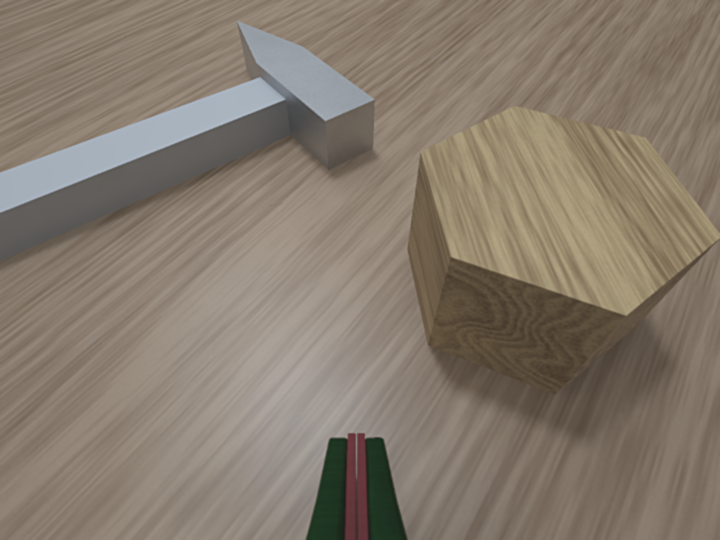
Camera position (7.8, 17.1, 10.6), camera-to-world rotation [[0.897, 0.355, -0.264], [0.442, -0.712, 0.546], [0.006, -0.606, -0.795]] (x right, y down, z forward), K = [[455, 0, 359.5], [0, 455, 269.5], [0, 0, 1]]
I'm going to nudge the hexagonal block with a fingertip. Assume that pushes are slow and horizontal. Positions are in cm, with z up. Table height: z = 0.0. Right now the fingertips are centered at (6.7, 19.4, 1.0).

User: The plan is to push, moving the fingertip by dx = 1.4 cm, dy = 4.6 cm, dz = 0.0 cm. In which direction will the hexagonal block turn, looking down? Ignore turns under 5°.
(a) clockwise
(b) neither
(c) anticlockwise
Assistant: b

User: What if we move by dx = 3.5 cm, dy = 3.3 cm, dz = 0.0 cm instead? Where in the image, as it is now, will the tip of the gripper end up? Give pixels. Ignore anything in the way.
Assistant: (567, 391)

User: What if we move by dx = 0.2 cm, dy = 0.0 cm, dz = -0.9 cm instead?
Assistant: (362, 474)

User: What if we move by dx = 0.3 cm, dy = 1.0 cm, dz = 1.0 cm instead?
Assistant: (394, 406)

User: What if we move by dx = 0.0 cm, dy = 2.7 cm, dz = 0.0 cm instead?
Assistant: (408, 350)

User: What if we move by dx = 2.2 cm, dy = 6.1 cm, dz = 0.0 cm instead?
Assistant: (536, 281)
